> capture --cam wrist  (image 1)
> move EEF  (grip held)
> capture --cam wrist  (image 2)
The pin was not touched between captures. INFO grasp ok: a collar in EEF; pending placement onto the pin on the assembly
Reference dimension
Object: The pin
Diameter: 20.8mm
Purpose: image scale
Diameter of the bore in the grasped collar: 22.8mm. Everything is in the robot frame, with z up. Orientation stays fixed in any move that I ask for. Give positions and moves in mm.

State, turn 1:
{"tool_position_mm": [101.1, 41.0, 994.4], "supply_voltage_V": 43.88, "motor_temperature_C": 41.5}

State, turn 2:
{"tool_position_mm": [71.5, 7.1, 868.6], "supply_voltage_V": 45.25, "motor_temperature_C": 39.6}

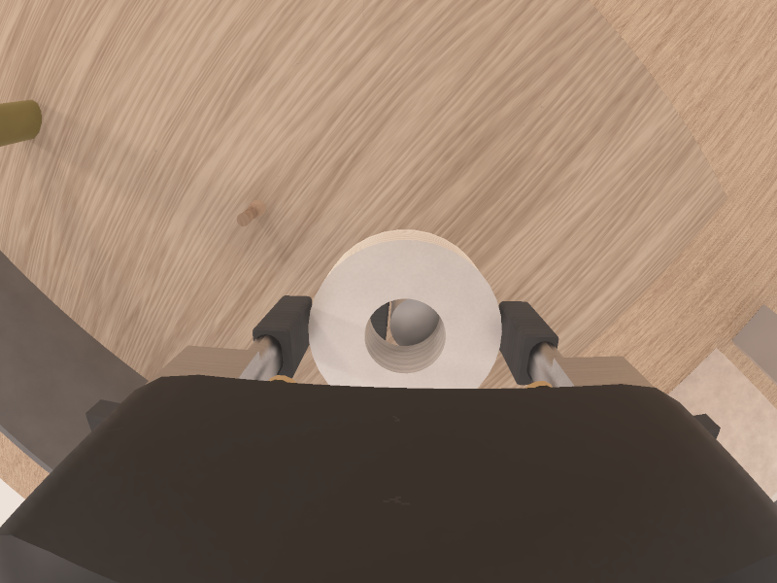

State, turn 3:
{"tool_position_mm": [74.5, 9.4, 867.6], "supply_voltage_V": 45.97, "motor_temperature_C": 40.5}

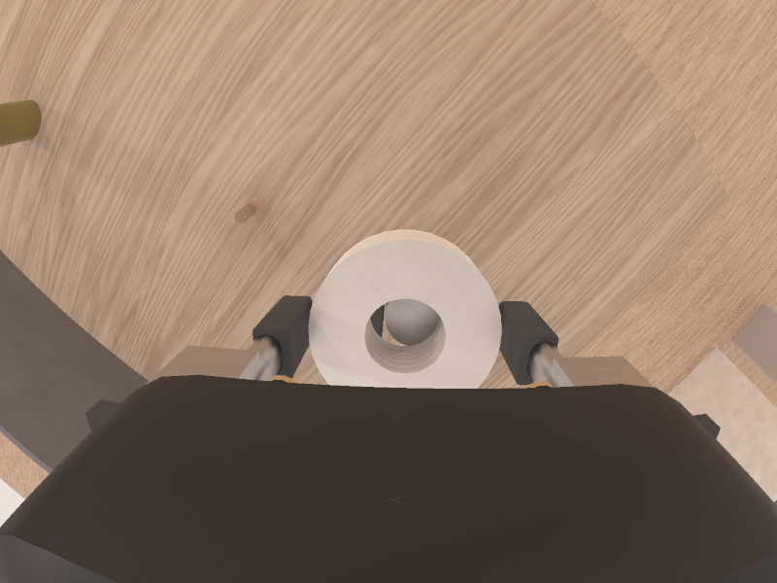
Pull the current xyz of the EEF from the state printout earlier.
[74.5, 9.4, 867.6]
